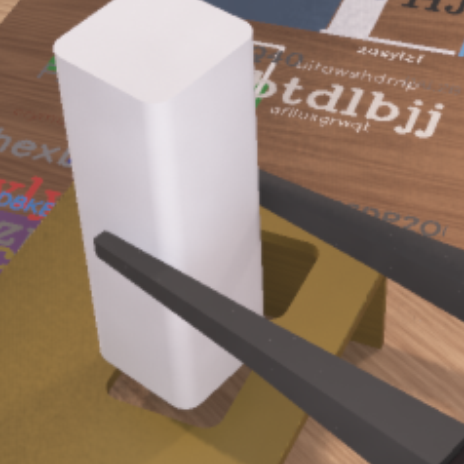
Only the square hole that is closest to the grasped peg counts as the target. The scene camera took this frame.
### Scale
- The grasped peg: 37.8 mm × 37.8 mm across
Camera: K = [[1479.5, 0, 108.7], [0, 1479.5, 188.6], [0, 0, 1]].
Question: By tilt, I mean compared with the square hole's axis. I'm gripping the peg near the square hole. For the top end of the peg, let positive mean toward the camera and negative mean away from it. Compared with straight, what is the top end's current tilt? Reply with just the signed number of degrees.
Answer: 3
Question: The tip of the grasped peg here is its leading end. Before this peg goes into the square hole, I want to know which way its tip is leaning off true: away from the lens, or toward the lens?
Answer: Away from the lens
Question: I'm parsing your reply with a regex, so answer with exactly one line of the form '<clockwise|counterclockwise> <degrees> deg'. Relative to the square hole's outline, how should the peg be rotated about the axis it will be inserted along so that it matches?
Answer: counterclockwise 16 deg
